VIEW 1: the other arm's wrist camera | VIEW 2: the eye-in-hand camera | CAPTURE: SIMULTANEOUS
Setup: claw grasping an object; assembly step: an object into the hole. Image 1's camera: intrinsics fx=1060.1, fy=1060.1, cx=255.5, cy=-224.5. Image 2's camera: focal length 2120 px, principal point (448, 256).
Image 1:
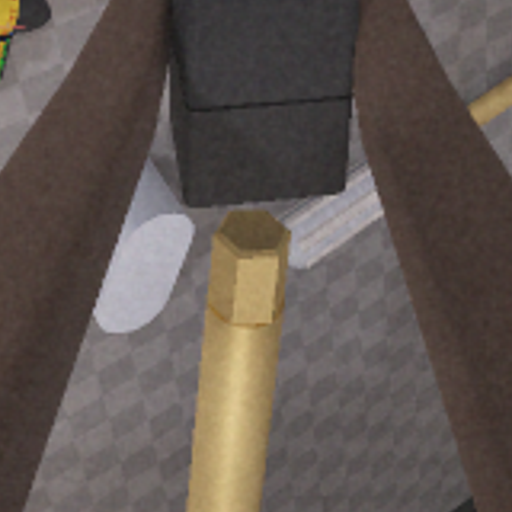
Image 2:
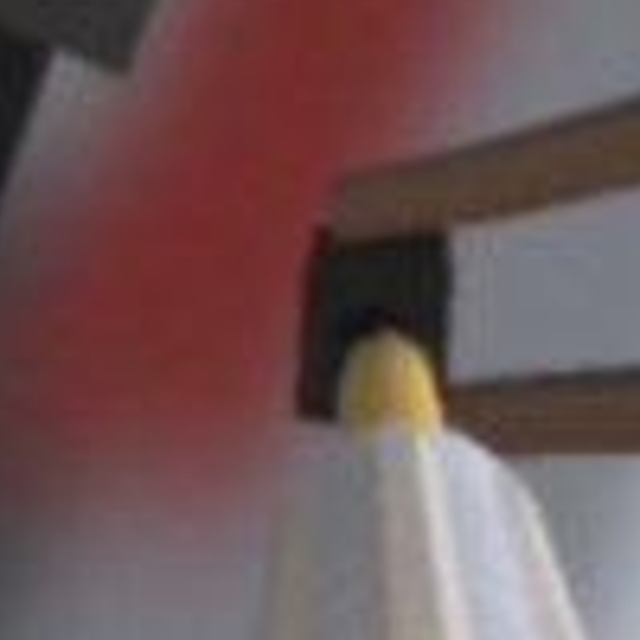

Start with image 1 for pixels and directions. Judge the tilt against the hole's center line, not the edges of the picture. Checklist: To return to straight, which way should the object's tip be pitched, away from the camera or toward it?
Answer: The tip should be pitched 3° toward the camera.
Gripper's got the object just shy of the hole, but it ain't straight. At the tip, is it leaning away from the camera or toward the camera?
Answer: Away
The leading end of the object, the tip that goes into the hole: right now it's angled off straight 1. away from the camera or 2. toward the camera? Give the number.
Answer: 1
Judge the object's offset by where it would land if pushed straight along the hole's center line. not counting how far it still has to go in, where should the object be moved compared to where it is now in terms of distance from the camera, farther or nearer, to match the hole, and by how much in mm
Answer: farther, 1.5 mm
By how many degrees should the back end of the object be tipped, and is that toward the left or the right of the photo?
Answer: 3°, toward the right.
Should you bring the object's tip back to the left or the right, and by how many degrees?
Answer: The left, 3°
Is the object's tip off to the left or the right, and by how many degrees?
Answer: The right, 3°
